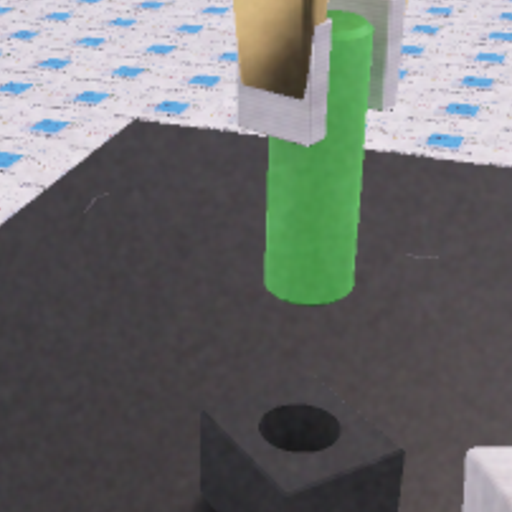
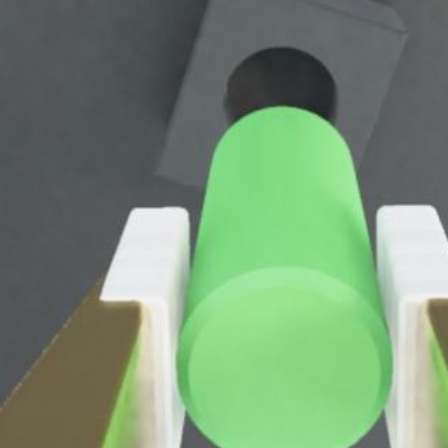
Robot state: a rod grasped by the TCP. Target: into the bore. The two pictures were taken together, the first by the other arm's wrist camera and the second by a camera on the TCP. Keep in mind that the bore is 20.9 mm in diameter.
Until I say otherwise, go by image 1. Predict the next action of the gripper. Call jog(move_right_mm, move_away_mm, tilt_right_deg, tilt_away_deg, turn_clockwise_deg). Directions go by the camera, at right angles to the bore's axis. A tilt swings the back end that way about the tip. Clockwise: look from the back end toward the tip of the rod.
jog(-0.2, 0.0, 0, 0, 0)
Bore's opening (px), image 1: (299, 427)
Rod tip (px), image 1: (308, 287)
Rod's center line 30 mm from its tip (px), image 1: (314, 167)
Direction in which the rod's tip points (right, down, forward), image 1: [0.02, 0.85, 0.52]
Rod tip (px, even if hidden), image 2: (282, 172)
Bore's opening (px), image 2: (281, 103)
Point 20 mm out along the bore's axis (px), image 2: (281, 133)
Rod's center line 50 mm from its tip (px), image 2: (283, 320)
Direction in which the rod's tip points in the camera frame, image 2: [0.01, -0.24, 0.97]
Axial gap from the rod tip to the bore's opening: 40.6 mm
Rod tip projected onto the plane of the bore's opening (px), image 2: (281, 104)
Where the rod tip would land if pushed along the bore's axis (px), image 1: (300, 427)
